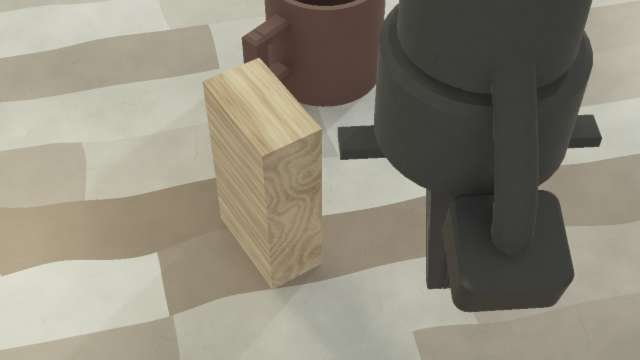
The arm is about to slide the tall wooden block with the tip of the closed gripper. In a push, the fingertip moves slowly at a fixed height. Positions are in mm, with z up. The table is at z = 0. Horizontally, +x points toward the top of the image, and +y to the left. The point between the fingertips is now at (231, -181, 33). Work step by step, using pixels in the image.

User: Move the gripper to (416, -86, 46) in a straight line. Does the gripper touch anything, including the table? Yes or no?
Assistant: Path of the gripper's tip: (441, 285) to (259, 18)
Height above the table: 33 mm to 46 mm
After 167 mm, a finger hits the mug at (273, 35).
Answer: Yes
